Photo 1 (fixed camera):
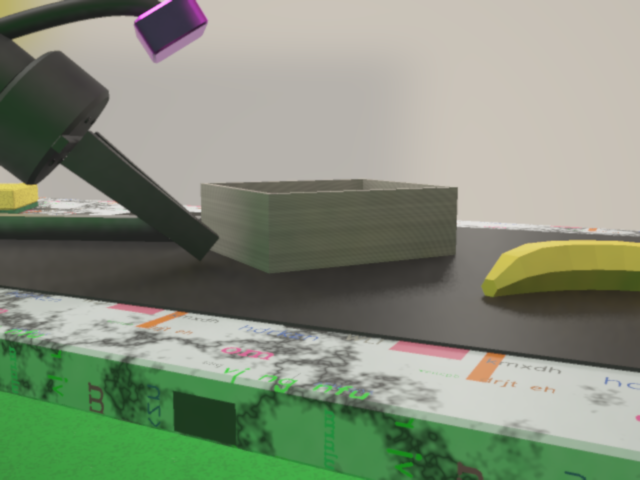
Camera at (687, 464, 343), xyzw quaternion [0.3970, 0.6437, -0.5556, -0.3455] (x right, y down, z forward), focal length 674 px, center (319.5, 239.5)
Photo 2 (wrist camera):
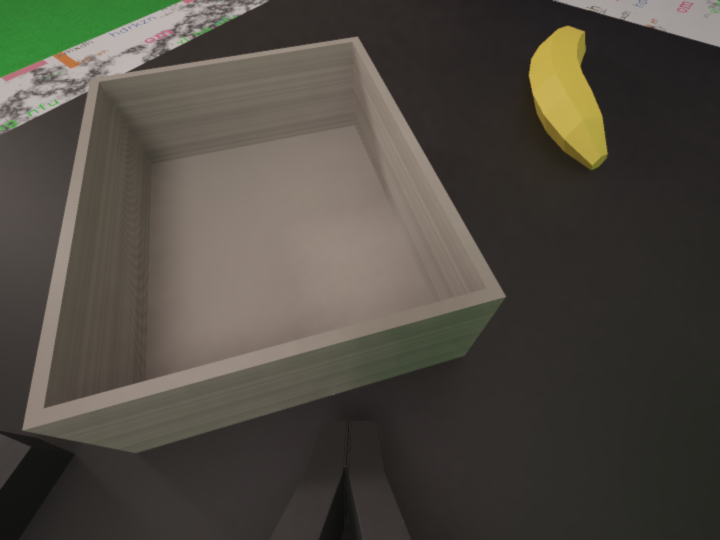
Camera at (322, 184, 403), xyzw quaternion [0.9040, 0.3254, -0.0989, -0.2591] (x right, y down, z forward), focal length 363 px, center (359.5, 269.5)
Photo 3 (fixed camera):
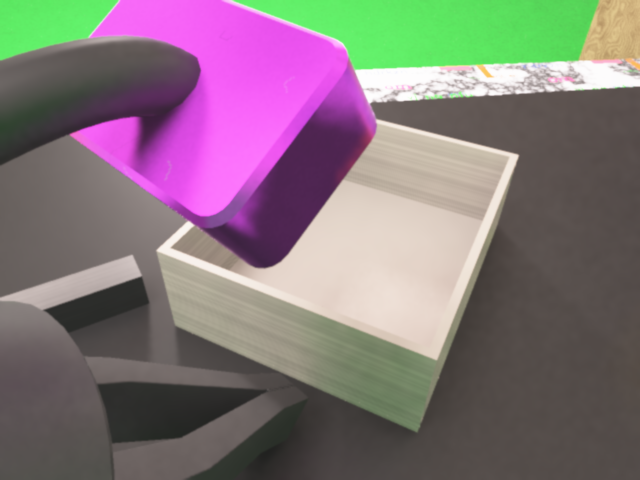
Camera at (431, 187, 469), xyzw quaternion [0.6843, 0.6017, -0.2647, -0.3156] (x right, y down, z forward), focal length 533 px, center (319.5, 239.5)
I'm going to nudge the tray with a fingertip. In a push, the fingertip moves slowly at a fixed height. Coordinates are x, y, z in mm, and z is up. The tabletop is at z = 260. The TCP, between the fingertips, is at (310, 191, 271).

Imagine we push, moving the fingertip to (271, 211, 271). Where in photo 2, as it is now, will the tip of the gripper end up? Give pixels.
(307, 335)

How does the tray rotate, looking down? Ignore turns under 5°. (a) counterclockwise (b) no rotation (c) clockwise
b

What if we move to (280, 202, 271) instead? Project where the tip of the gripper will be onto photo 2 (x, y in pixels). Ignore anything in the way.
(307, 366)
